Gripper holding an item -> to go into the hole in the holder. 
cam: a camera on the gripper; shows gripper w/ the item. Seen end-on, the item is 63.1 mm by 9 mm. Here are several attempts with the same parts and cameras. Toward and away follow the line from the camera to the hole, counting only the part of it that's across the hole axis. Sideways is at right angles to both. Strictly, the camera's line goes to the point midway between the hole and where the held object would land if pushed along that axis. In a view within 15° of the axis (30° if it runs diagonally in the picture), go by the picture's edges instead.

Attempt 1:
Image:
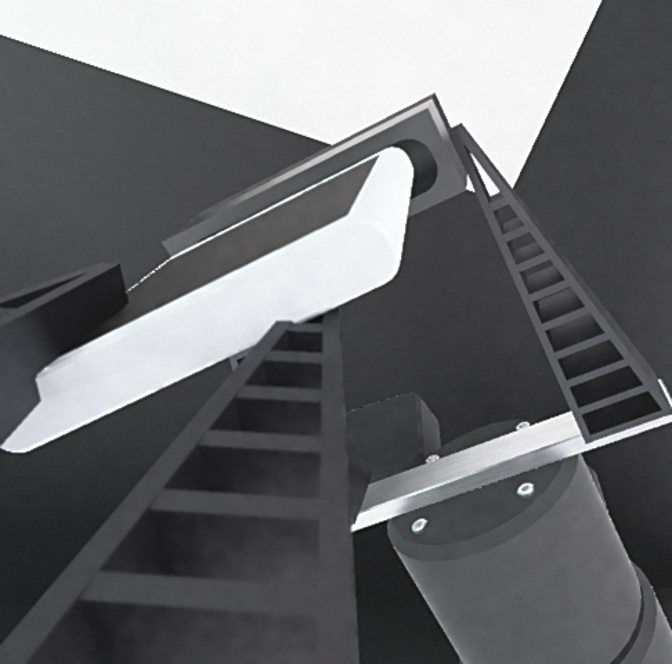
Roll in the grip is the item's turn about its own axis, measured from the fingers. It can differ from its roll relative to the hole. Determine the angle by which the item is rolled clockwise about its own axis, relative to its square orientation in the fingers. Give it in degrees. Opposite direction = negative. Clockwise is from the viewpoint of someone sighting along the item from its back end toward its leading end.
-27

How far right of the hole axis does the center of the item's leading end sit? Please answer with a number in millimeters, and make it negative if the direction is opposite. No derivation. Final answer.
-3.0

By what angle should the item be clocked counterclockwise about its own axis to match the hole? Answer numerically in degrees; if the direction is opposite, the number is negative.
0

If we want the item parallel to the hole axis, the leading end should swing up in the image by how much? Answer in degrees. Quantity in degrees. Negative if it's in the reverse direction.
4
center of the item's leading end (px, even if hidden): [286, 221]
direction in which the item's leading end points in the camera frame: [-0.02, -0.39, 0.92]
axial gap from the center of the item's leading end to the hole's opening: 8.8 mm

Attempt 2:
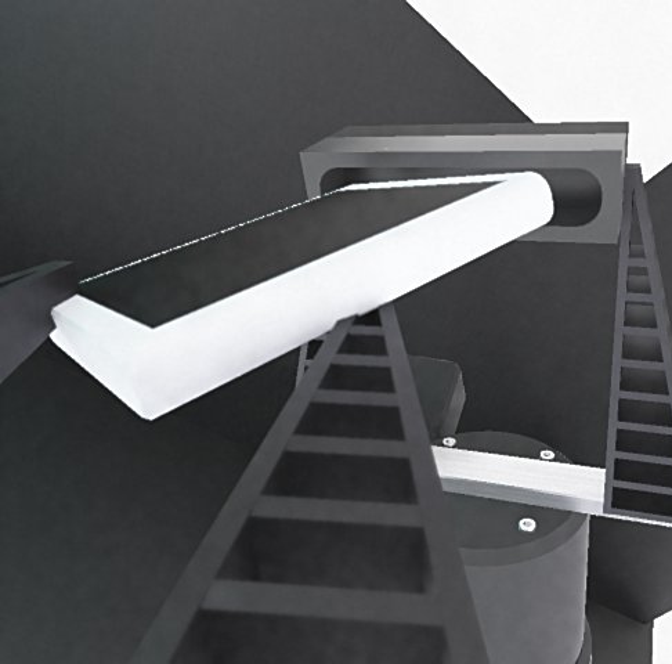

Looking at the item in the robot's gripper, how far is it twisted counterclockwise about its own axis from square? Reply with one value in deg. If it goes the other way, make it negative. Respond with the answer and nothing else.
21

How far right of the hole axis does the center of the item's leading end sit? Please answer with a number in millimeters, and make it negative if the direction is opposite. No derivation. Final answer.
1.5

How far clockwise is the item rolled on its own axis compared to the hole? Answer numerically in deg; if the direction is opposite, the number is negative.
-12

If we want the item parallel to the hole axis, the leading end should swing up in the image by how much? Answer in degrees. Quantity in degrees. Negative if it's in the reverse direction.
-5
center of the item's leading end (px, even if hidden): [434, 200]
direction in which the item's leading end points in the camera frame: [0.73, -0.41, 0.54]
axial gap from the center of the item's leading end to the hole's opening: 18.0 mm

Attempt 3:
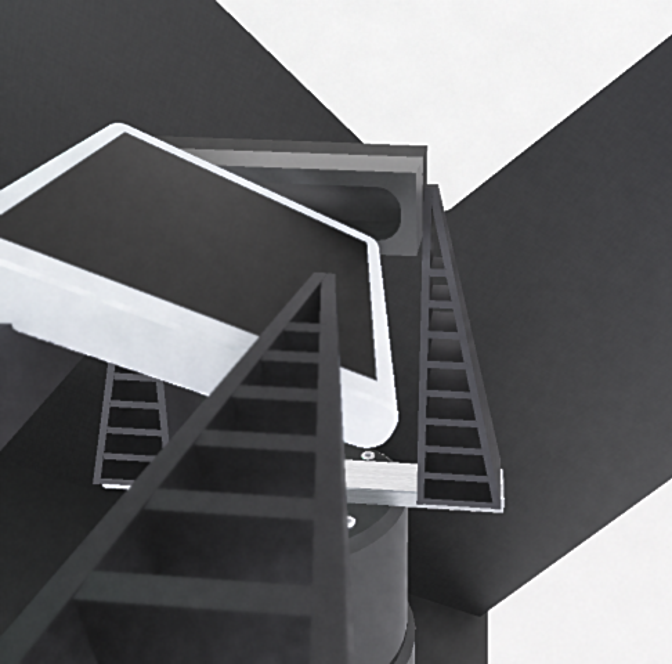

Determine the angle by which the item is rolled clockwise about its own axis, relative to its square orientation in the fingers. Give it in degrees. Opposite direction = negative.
28

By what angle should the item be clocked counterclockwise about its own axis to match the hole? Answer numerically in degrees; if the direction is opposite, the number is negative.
28
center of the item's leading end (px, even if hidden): [249, 201]
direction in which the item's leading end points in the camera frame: [-0.13, -0.47, 0.87]
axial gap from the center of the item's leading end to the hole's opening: 7.6 mm

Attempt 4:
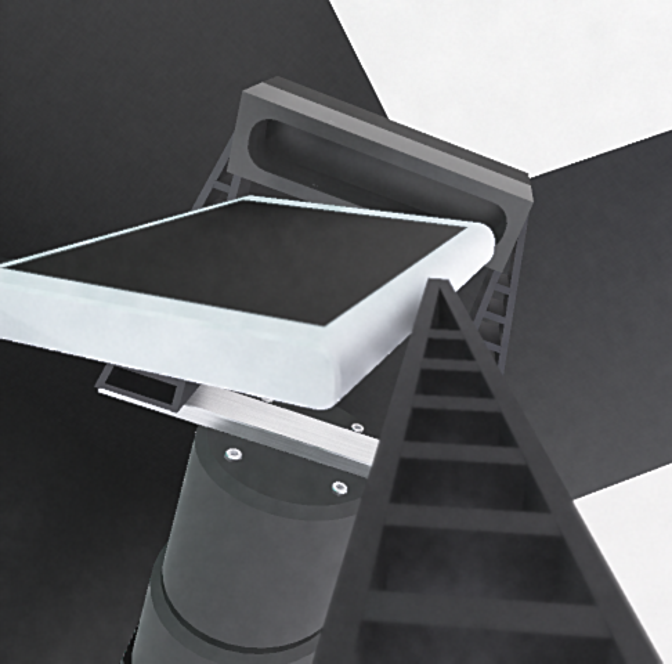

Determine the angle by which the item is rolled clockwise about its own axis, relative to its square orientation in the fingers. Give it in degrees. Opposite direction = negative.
1

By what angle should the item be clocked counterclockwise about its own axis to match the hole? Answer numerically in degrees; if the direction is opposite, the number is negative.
-19
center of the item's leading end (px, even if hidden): [360, 227]
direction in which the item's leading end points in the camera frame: [0.33, -0.35, 0.88]
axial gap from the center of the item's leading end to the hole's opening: 19.8 mm

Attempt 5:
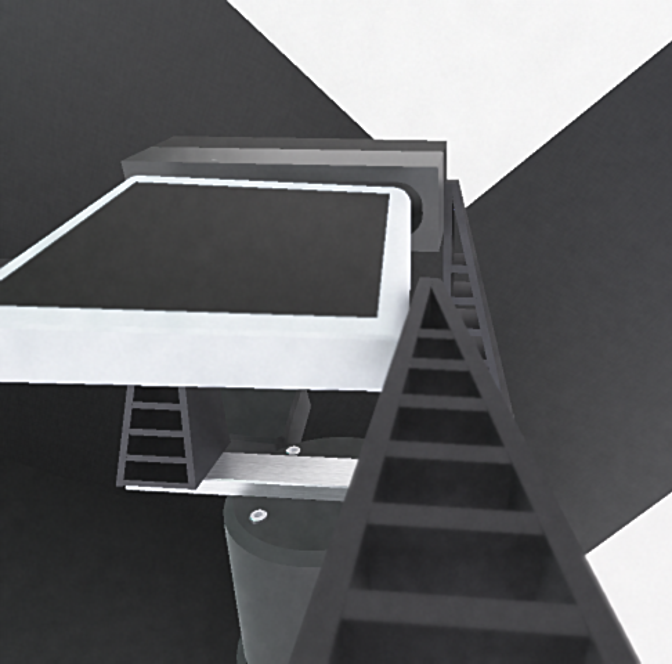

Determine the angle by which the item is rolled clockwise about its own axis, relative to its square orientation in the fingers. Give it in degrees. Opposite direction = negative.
2

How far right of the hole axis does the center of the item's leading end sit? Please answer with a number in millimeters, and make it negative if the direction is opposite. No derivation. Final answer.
-0.2

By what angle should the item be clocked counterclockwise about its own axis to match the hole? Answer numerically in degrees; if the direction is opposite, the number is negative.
4

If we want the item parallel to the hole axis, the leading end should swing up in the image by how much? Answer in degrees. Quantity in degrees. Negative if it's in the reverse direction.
0
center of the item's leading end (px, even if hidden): [270, 200]
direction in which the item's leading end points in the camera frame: [-0.05, -0.48, 0.88]
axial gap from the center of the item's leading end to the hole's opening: 6.5 mm

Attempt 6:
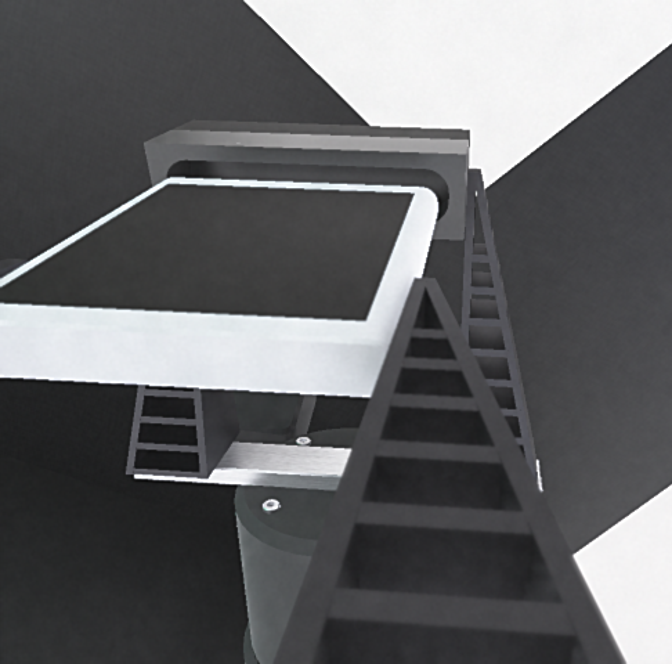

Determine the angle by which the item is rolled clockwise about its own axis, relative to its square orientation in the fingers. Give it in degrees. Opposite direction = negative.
0

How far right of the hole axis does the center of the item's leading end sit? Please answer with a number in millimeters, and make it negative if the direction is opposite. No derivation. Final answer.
0.0

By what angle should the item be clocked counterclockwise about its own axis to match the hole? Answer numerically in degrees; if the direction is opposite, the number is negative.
0

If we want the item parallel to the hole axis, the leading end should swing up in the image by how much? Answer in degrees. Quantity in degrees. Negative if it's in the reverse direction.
0
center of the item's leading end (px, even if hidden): [298, 201]
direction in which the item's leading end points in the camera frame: [0.07, -0.48, 0.88]
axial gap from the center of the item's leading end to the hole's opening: 6.9 mm

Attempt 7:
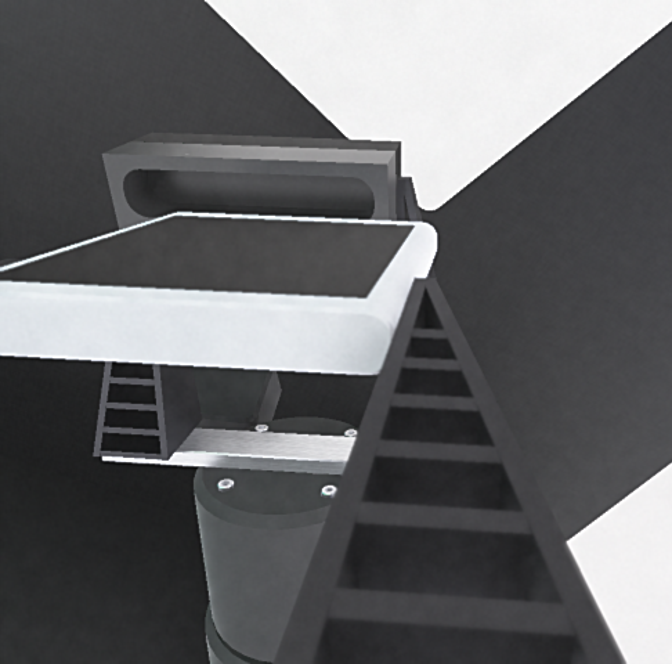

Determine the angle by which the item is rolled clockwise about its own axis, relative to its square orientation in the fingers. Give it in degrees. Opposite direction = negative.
0

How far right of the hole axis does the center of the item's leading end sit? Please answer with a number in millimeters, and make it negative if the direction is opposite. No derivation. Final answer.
20.5

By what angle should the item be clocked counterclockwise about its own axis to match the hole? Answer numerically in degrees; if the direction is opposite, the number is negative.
0

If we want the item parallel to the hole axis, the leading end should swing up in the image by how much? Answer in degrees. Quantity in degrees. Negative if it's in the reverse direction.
9
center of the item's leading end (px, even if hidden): [301, 236]
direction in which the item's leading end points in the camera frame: [0.06, -0.32, 0.95]
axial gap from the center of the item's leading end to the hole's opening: 23.3 mm

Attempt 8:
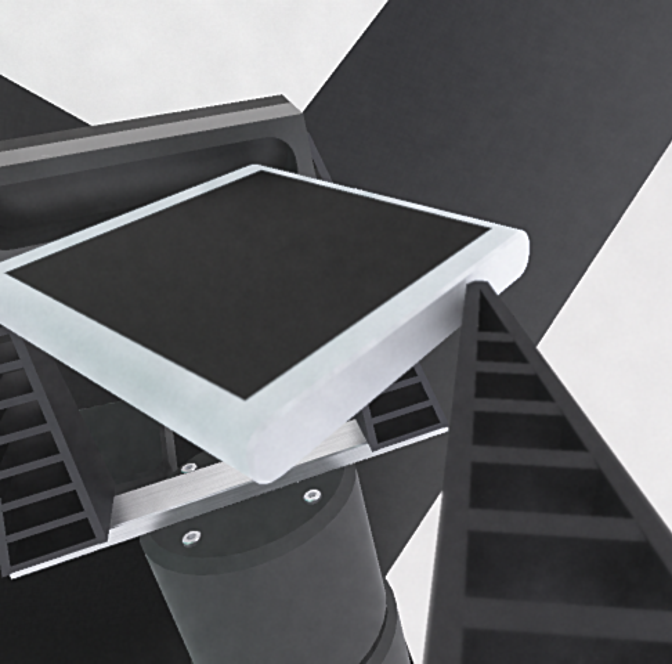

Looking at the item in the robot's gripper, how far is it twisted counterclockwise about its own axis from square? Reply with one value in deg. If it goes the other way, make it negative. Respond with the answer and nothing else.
6

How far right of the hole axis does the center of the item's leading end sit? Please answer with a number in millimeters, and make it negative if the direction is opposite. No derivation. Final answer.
0.2

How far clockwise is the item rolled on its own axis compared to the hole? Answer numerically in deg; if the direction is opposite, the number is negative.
1
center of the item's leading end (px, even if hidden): [143, 229]
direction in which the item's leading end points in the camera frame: [-0.82, -0.29, 0.50]
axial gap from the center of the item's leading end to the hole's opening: 16.8 mm
